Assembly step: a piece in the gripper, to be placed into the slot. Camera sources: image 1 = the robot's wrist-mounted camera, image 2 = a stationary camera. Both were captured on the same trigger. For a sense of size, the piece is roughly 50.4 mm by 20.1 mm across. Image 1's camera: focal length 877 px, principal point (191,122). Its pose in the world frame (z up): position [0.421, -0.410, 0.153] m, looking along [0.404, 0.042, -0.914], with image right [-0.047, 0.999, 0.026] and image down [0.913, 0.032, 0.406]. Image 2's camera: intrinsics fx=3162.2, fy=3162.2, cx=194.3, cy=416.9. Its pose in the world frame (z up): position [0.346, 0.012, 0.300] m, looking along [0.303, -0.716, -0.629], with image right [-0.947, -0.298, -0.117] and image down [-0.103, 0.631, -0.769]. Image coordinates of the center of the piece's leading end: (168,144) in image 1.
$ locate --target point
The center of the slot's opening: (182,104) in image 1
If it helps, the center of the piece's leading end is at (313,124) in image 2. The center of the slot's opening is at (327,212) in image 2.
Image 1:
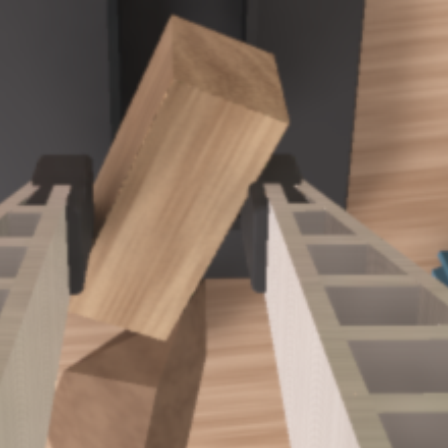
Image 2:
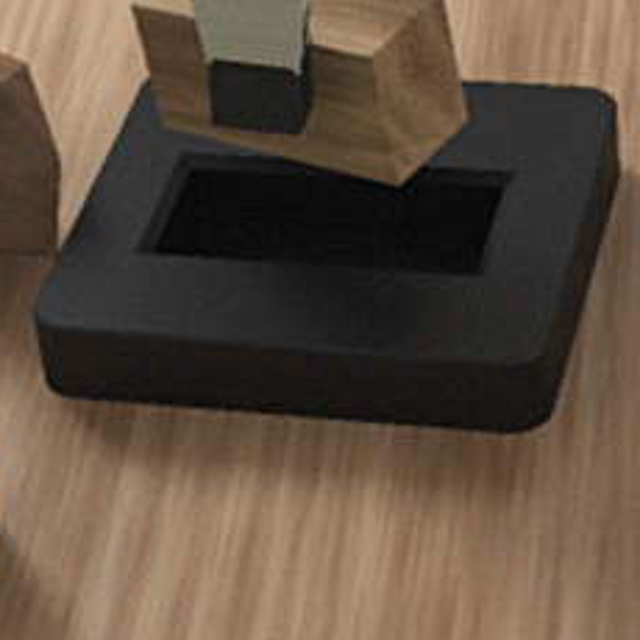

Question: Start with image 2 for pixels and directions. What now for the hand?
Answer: Swing the piece's rear end 6° to the right, pivoting on its leading end. Turn it 23° anticlockwise, as seen from its rear end. Shift the piece 3.2 mm toward the viewer. Then guide it straight in.
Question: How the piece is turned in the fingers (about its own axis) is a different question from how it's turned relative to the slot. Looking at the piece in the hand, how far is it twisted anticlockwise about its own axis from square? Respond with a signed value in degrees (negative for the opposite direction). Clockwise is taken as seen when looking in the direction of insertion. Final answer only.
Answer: -23
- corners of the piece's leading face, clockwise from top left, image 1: (171,14), (273,54), (166,255), (75,225)
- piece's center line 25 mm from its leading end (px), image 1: (168,222)
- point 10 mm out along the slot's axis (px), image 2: (321,164)
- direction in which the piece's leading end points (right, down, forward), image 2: [0.22, 0.77, 0.59]
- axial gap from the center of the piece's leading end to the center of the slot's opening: 16.2 mm
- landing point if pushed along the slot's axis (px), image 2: (322,201)
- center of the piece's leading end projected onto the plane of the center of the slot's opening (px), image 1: (168,111)
